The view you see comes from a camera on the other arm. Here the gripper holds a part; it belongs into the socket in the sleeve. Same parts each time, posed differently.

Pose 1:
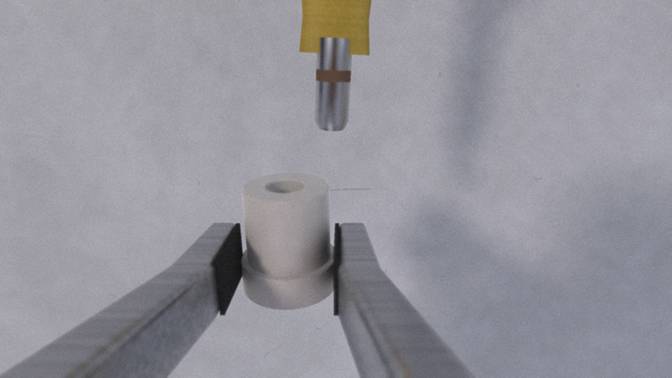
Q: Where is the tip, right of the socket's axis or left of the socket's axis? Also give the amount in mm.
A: right, 10 mm
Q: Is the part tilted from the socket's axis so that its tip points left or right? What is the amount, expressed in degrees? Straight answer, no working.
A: left, 3°
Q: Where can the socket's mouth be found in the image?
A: [285, 185]
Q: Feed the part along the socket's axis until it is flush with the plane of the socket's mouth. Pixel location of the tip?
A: [331, 176]
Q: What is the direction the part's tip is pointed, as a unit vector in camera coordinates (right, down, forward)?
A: [-0.04, 0.95, 0.32]

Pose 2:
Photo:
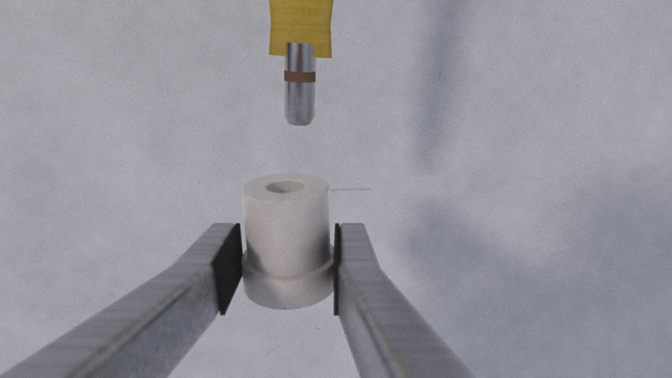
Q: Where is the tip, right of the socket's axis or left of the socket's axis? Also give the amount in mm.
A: right, 4 mm
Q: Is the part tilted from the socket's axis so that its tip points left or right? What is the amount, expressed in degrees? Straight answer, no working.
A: left, 3°
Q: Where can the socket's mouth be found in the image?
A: [285, 185]
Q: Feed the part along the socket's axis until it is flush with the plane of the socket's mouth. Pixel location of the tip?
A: [300, 163]
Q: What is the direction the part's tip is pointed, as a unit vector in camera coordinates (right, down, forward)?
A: [-0.05, 0.93, 0.38]

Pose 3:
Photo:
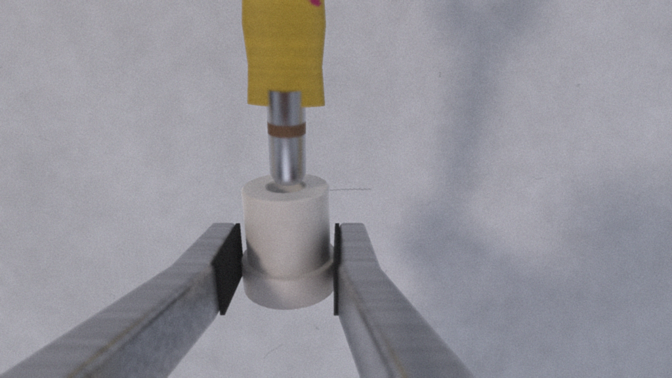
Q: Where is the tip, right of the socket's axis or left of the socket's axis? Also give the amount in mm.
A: right, 1 mm
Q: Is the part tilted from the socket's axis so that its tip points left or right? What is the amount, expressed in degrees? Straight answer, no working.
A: left, 1°
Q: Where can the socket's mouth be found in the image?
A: [285, 185]
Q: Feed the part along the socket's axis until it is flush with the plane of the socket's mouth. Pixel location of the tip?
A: [288, 191]
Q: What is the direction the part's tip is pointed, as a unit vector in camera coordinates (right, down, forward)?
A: [-0.02, 0.90, 0.43]

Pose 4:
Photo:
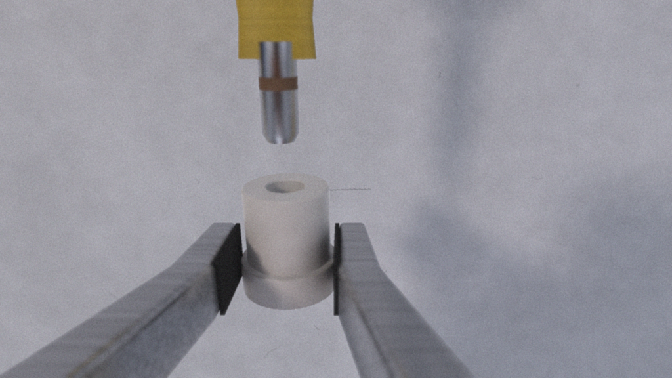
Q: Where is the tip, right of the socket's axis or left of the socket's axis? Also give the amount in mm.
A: 0 mm
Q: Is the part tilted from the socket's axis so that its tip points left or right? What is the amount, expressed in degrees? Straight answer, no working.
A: left, 1°
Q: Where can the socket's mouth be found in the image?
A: [285, 185]
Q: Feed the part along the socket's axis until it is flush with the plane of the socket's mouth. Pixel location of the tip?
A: [283, 190]
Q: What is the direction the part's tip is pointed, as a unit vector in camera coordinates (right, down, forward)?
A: [0.00, 0.94, 0.34]

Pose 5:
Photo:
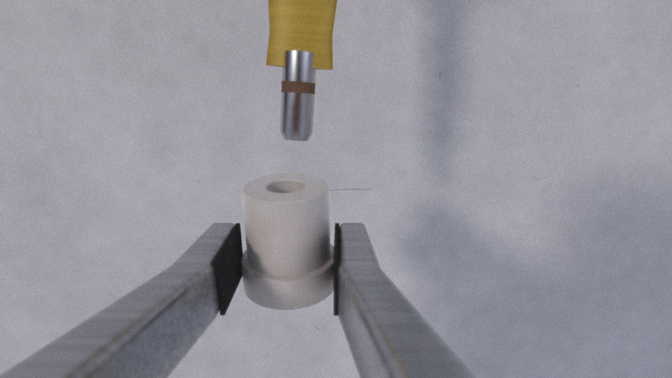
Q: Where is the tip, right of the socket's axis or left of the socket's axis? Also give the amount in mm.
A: right, 3 mm
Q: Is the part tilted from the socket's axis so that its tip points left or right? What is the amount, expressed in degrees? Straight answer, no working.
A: left, 5°
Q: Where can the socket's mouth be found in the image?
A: [285, 185]
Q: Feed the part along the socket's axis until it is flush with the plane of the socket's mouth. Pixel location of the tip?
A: [297, 175]
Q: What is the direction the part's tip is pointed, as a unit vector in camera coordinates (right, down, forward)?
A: [-0.07, 0.98, 0.20]

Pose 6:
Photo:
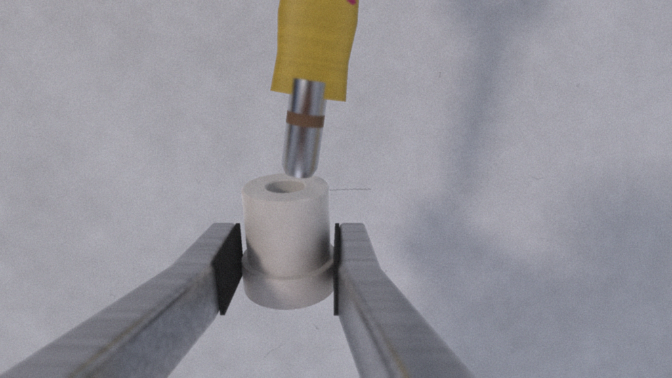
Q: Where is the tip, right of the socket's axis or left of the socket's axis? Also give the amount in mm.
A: right, 3 mm
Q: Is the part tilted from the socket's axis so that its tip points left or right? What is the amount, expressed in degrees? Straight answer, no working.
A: left, 9°
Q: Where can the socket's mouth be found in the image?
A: [285, 185]
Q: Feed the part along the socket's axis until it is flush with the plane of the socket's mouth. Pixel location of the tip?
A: [299, 192]
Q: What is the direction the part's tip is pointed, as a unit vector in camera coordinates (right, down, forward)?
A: [-0.14, 0.95, 0.28]

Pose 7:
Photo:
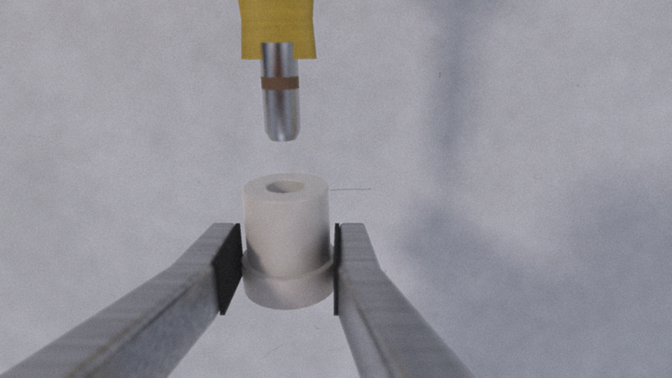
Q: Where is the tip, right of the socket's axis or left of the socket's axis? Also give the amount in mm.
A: 0 mm
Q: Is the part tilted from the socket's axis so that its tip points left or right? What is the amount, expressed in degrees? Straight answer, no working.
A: 0°
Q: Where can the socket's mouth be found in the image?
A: [285, 185]
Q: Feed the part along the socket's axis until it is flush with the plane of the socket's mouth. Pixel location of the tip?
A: [285, 185]
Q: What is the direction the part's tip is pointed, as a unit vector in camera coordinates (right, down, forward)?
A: [0.01, 0.94, 0.34]

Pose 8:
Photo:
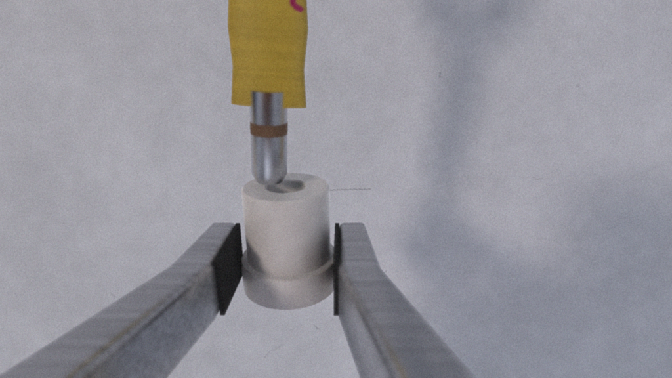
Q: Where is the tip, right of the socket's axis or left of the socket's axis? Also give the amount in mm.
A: left, 3 mm
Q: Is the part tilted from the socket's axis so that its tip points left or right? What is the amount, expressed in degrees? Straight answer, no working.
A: left, 3°
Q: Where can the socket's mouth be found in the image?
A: [285, 185]
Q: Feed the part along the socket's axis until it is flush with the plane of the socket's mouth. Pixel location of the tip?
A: [270, 188]
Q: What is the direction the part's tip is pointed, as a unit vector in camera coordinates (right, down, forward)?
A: [-0.05, 0.92, 0.38]
